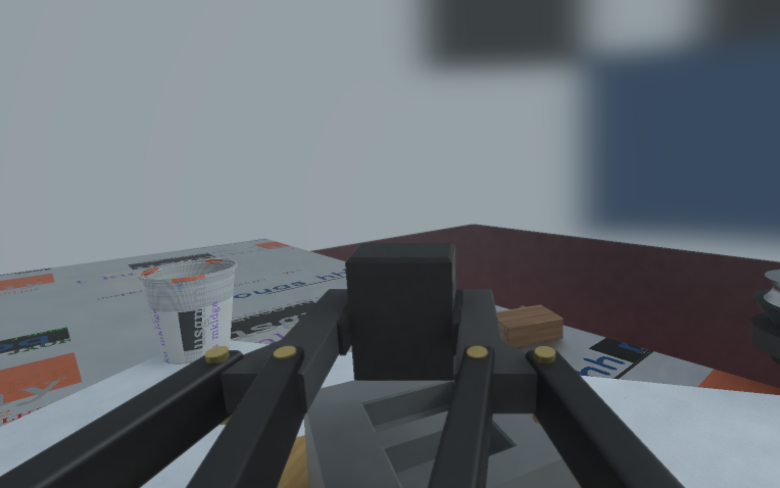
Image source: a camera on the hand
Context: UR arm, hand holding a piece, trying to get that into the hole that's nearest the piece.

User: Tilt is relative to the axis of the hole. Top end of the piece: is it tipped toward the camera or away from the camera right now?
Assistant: toward
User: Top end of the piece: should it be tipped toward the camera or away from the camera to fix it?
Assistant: away
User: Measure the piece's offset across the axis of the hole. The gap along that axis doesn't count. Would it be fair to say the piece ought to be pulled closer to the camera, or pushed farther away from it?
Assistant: pushed
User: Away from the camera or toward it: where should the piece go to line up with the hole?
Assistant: Away from it
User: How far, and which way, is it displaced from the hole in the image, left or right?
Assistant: 2.7 mm left
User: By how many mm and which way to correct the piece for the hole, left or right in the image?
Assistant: 2.7 mm right
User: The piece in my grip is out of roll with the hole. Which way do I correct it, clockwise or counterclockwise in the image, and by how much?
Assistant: Counterclockwise, by 28°.
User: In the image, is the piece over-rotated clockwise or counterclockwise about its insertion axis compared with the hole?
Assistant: clockwise
